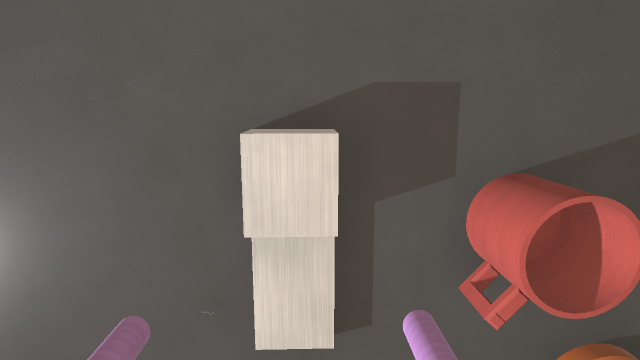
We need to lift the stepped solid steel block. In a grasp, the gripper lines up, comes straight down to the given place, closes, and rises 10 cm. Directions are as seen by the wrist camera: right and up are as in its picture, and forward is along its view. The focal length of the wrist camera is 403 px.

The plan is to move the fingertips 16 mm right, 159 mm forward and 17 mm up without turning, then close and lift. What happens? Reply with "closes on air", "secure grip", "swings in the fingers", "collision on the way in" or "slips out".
collision on the way in
